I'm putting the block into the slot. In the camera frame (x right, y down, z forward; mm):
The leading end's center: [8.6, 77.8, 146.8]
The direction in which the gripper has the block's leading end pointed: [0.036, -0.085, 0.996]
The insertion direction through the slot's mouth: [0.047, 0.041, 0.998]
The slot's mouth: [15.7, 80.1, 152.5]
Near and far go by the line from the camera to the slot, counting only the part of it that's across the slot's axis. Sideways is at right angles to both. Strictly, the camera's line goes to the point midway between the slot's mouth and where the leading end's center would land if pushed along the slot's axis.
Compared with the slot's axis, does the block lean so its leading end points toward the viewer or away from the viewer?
Toward

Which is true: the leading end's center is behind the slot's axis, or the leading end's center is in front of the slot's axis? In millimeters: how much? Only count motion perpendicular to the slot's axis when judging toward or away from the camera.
2.5 mm in front

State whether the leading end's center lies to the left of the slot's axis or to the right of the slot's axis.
Left
